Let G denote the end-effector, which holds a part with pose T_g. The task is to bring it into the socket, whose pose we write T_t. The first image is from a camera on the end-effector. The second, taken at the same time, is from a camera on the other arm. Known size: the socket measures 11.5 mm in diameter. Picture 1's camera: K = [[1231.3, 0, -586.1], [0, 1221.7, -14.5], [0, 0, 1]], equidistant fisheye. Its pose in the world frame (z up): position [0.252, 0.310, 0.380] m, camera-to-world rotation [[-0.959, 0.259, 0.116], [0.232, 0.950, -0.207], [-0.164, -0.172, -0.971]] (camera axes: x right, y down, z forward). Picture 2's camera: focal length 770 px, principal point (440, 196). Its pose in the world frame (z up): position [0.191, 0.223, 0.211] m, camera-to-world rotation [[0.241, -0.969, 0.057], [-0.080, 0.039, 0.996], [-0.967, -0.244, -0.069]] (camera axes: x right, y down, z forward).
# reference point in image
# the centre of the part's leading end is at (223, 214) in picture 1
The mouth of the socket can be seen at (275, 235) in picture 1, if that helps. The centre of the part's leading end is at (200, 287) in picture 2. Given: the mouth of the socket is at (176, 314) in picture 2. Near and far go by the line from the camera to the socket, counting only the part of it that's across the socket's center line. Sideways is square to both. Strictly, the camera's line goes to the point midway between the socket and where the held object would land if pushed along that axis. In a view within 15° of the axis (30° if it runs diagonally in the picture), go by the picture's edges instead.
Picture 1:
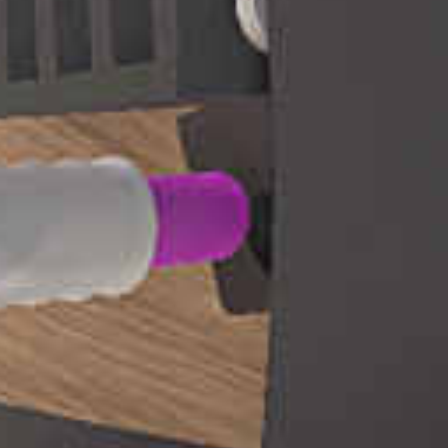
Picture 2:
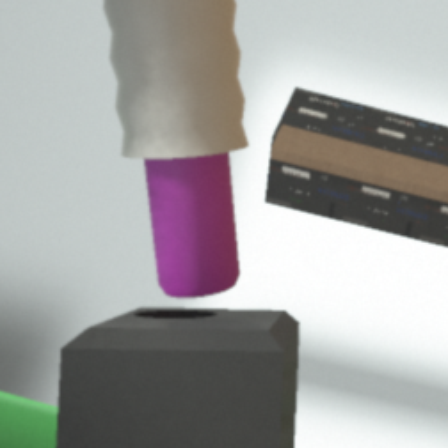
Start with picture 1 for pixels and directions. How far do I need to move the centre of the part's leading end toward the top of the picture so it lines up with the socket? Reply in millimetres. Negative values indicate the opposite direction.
-5.2
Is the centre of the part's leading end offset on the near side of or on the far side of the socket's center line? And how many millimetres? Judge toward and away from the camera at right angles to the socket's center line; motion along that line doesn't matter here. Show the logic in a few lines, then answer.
Picture 1: tip at (223, 214), socket at (275, 235)
Picture 2: tip at (200, 287), socket at (176, 314)
Let g be the gap along the axis, d the offset away from picture 1's camera, and s the offset downward in picture 1
s ≈ -5.2 mm
In picture 1 it looks 5.4 mm out along the axis: 0.76 g + 0.65 d + 0.01 s = 5.4
In picture 2 it looks 3.1 mm across the axis (right is positive): 1.0 d + 0.04 s = 3.1
Solving: g = 4.3 mm, d = 3.3 mm
Final answer: Far side, 3.3 mm
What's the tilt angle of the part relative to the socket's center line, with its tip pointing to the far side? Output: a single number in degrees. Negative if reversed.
+8
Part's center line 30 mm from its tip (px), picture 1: (43, 232)
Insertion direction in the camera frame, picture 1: [0.97, -0.22, 0.09]
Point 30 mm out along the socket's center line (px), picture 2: (185, 109)
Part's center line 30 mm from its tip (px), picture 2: (178, 71)
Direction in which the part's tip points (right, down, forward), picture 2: [0.04, 0.98, 0.19]
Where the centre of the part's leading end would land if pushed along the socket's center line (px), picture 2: (199, 318)
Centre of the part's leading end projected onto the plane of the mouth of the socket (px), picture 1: (247, 204)
